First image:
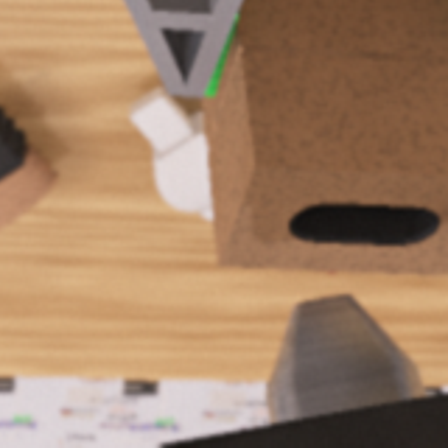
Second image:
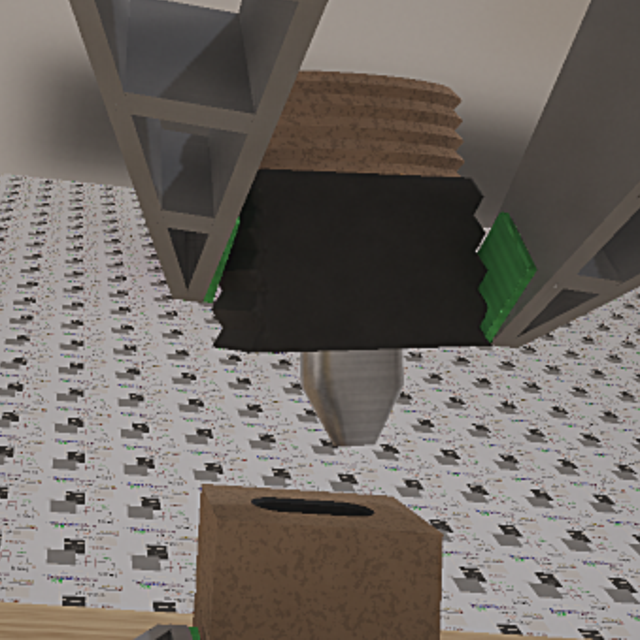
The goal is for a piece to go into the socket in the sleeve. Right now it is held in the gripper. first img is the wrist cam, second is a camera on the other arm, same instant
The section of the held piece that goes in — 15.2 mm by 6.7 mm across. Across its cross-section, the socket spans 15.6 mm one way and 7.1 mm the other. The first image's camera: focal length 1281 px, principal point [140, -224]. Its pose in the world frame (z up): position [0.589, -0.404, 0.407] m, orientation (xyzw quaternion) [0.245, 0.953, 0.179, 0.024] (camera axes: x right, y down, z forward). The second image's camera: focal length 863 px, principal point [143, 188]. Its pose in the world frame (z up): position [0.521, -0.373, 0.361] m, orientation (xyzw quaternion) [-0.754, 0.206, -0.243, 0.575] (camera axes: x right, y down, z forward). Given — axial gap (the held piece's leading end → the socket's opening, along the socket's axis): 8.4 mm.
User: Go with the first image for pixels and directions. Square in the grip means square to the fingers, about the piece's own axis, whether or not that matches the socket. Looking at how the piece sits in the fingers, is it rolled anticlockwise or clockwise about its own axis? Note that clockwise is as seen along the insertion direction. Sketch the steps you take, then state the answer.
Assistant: Across its tip, its midline runs from [293, 308] to [353, 298]
Square in the fingers, that would run from [293, 305] to [352, 300]
So it's rolled about 11° anticlockwise
Answer: Anticlockwise
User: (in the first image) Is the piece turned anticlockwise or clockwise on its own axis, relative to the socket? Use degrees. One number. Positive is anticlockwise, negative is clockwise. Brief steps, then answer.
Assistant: Across its tip, its midline runs from [293, 308] to [353, 298]
Matched to the socket, that would run from [293, 304] to [352, 302]
So it's rolled about 17° anticlockwise
Answer: 17
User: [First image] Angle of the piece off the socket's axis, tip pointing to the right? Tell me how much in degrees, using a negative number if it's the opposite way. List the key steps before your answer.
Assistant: Tip at [323, 303]
10 mm back along its center line: [346, 403]
If it were straight, that would be at [339, 403]
The difference has a component of 7.3 px to the right
At about 10.48 px/mm, that's 7.3 / 10.48 = 0.7 mm
Its tail end leans asin(0.7 / 10) = 4° that way, so its tip points to the left
Answer: -4
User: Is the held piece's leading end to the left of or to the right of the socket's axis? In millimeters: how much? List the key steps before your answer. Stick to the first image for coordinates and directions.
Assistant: Tip at [323, 303], socket at [364, 225]
Gap along the axis ≈ 8.4 mm
Pushed straight in, it lands at [311, 227]
Its miss has a component of 53.0 px to the left
Scale that way ≈ 9.42 px/mm
Offset = 53.0 / 9.42 = 5.6 mm
Answer: 5.6 mm left
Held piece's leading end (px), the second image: [354, 444]
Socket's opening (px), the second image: [312, 506]
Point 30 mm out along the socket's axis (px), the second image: [322, 284]
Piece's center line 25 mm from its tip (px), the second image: [348, 262]
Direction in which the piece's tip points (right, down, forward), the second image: [0.01, 0.99, -0.12]
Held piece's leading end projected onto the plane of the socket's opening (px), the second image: [352, 507]
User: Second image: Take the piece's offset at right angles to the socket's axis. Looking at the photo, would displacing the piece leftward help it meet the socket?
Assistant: Yes
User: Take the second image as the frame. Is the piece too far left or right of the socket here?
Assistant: right
